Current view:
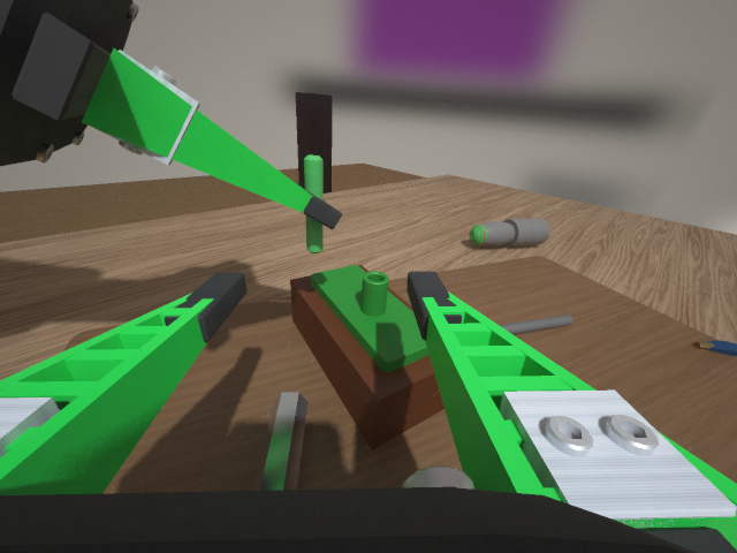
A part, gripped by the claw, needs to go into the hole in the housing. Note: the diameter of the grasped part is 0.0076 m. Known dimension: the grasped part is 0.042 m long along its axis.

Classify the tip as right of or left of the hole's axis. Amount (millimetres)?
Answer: left, 29.4 mm

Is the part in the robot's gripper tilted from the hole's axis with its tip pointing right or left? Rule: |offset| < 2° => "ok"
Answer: ok

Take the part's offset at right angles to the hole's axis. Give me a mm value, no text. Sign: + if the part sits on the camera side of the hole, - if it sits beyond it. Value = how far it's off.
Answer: -4.7

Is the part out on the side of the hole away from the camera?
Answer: Yes

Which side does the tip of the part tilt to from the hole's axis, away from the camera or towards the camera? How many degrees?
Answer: towards, 1°
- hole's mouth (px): [376, 277]
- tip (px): [314, 251]
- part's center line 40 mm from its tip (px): [313, 160]
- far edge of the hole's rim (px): [375, 273]
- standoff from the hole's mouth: 10.0 mm
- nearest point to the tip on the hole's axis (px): [377, 258]
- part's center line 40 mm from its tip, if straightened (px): [313, 161]
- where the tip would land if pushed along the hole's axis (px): [315, 270]
